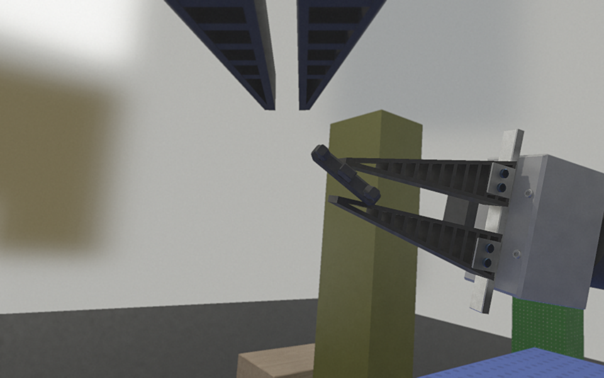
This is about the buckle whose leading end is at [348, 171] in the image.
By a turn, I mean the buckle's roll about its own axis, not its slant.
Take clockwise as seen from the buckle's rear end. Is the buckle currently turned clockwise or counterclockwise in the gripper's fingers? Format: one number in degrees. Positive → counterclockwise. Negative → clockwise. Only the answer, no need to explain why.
+28
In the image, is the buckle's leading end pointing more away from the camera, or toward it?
Toward
